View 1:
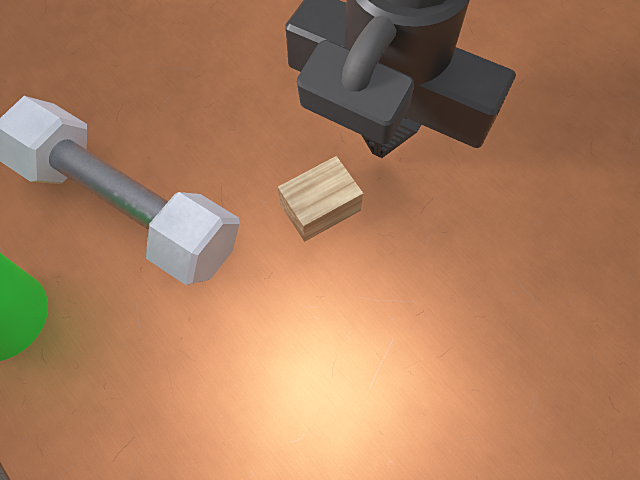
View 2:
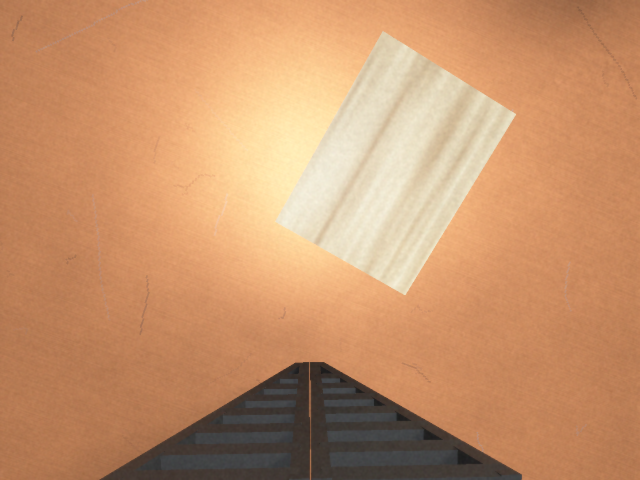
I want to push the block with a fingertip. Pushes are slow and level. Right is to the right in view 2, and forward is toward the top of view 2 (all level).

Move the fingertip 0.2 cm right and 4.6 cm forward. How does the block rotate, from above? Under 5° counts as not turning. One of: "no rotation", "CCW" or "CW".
CW

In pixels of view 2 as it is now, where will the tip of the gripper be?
(316, 216)
